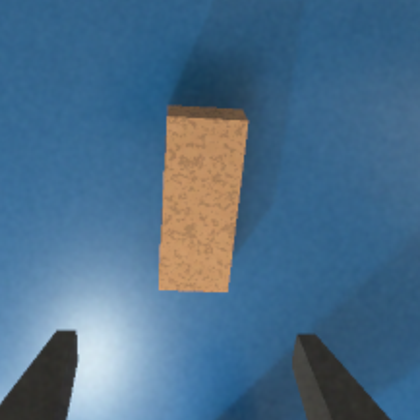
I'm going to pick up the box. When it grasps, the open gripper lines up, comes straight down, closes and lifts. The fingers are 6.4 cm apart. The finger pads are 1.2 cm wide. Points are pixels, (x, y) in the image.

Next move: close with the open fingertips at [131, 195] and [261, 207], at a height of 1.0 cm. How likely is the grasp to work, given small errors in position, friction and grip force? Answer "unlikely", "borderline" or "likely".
likely
